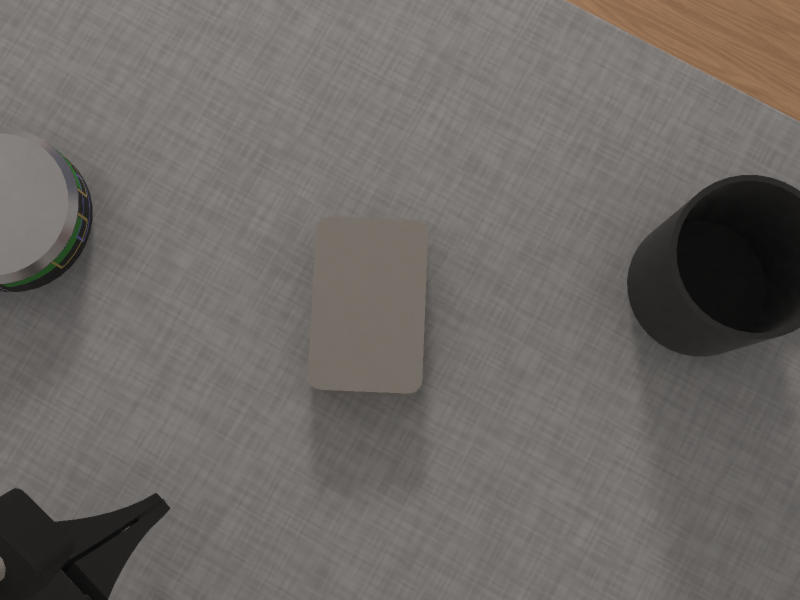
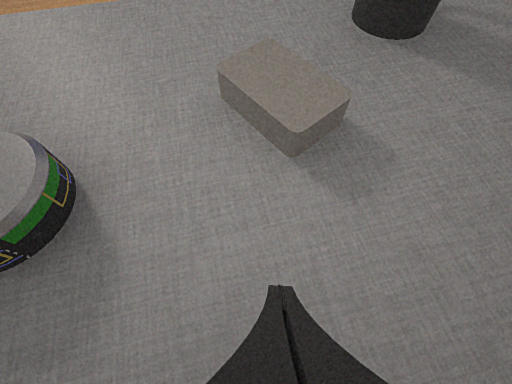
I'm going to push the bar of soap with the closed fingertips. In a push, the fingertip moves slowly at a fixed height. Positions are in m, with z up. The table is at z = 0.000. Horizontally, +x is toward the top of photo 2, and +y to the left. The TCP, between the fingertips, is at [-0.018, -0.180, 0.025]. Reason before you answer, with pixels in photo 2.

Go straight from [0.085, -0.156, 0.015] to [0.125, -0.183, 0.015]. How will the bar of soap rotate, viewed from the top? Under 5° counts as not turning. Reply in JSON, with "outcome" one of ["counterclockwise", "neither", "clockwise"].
Center of mass: [280, 94]
Path: [237, 137] to [274, 96]
Looking along the push, its line passes 0.001 m left of the center of mass.
That leaves almost no lever to turn it.
Answer: {"outcome": "neither"}
